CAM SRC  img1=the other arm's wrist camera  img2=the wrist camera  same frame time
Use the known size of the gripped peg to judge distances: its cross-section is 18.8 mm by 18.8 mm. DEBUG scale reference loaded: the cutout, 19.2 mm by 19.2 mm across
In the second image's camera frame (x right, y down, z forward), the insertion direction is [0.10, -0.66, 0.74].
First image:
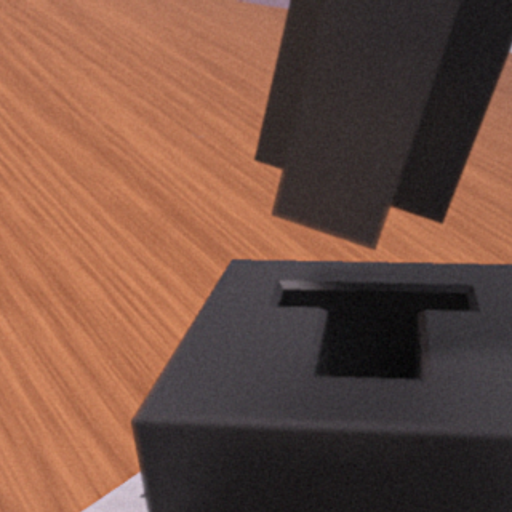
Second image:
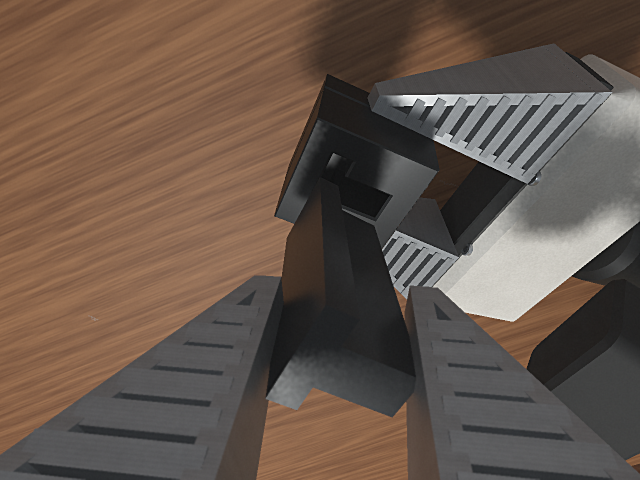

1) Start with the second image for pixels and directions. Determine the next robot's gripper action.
Swing the gripped peg's back end 6 degrees left and 16 degrees farther from the camera, pivoting on its leading end. Roll it 5 degrees counterclockwise, as seen from its back end. Shift the gripped peg 4 mm right and 2 mm closer to the camera. Then slide it straight in.
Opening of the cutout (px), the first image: x=371, y=323
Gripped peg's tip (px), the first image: x=341, y=203
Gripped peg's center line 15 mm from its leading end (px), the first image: x=397, y=17
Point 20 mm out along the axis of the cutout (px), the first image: x=377, y=89
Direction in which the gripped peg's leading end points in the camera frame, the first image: [-0.27, 0.82, 0.51]
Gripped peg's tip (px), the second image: x=335, y=223
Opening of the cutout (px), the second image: x=351, y=195
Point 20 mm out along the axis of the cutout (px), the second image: x=347, y=244
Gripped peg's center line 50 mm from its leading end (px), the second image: x=350, y=356
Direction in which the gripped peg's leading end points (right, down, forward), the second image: [-0.01, -0.44, 0.90]
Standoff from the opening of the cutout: 10 mm
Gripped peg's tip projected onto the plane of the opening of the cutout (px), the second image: x=337, y=199
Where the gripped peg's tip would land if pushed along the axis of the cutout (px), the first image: x=341, y=311
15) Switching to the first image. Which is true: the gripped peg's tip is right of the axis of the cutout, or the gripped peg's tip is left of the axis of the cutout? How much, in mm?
Left, 3 mm
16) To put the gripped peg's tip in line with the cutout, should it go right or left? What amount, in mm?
Right, 3 mm
